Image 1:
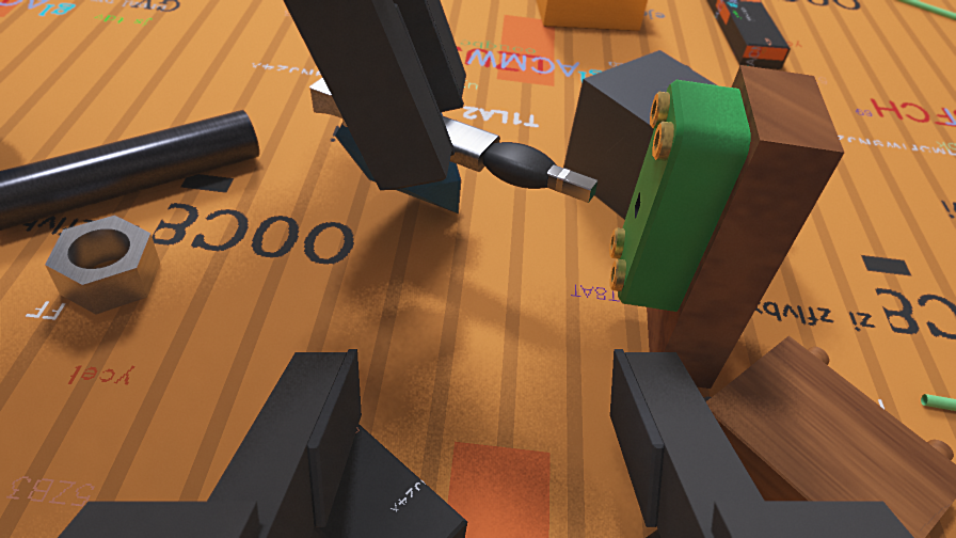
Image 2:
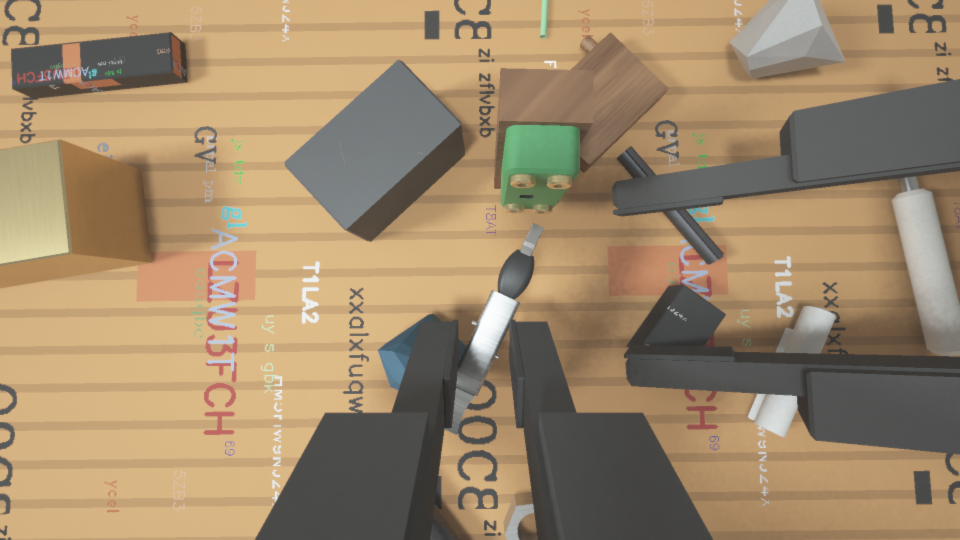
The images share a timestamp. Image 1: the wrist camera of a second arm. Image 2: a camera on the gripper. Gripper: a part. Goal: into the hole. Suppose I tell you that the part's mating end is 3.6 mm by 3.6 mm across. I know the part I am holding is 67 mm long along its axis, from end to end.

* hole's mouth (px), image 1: [637, 205]
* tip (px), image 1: [593, 191]
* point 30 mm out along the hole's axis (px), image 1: [491, 183]
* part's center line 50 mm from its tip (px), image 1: [382, 114]
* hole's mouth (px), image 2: [526, 196]
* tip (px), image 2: [537, 225]
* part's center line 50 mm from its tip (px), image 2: [469, 376]
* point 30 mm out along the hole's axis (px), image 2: [524, 292]
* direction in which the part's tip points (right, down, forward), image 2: [0.42, -0.91, 0.00]
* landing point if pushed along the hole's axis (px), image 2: [538, 193]
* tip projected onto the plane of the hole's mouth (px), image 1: [643, 199]

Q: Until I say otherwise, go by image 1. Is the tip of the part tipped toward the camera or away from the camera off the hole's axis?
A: toward

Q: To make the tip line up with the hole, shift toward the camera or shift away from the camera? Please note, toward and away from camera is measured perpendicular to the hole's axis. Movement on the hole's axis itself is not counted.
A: away

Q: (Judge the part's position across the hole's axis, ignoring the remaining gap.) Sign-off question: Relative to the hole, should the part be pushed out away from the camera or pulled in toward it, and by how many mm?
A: Out away from the camera, 5.3 mm

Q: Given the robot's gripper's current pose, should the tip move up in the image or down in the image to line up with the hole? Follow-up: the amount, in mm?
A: down, 1.4 mm

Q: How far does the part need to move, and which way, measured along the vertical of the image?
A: 1.4 mm toward the bottom

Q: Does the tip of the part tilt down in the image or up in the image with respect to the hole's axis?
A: down

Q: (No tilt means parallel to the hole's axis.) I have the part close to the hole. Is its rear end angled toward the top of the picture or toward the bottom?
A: Top

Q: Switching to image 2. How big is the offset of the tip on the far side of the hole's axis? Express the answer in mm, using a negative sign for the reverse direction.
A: -4.1

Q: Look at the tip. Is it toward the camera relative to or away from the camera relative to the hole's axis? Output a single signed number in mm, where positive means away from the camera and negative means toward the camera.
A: -4.1
